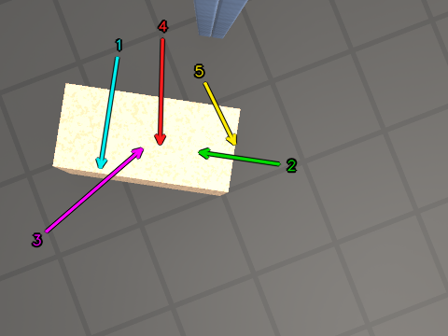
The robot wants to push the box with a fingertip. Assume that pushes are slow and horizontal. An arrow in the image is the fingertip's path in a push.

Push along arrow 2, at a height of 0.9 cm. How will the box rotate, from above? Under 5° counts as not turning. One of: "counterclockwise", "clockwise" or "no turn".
no turn
